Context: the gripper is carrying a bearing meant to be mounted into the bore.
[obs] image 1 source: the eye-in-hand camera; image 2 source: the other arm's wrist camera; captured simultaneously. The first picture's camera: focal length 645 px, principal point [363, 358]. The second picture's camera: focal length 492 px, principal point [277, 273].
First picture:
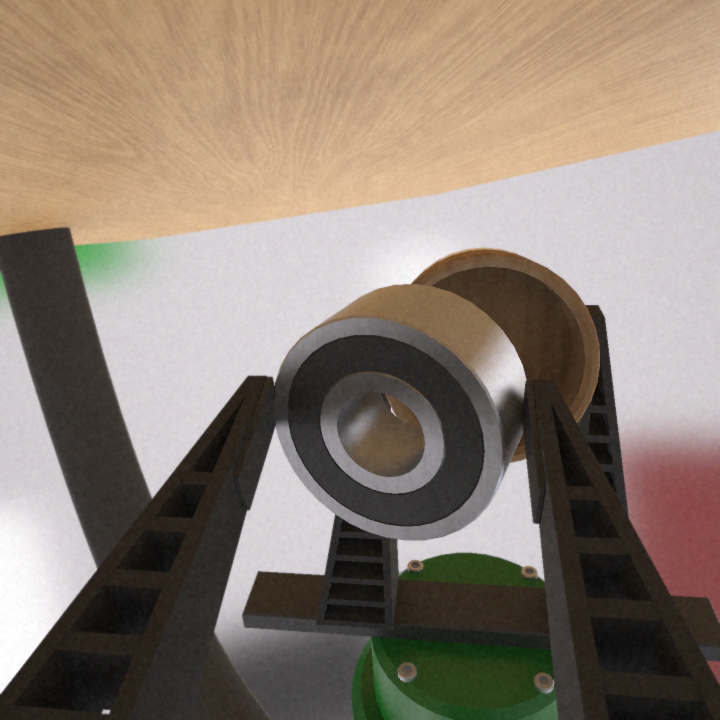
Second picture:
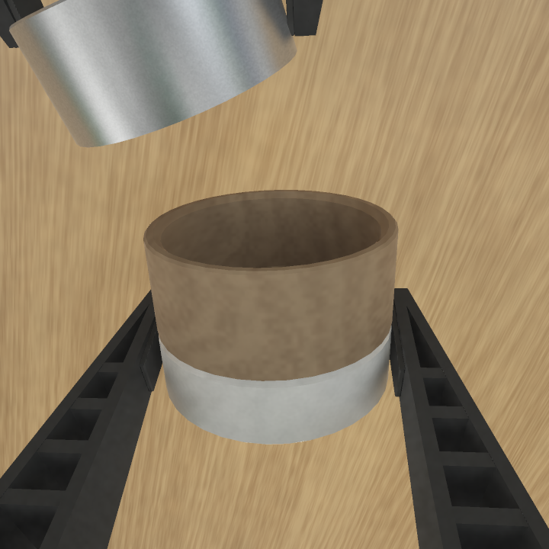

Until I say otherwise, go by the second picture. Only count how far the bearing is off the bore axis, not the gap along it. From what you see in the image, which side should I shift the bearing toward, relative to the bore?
The right

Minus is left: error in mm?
-11.7 mm

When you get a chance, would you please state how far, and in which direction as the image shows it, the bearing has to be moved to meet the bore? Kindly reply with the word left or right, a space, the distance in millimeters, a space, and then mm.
right 11.7 mm

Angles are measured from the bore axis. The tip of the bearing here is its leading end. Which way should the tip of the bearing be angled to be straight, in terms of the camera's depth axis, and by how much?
Toward the camera, 7°

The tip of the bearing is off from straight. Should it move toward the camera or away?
toward

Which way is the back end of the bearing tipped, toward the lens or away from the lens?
Toward the lens

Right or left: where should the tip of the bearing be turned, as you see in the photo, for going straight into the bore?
left

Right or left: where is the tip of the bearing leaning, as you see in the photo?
right

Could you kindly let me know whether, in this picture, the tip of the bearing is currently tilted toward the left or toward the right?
The tip is tilted toward the right.

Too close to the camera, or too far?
Too far.
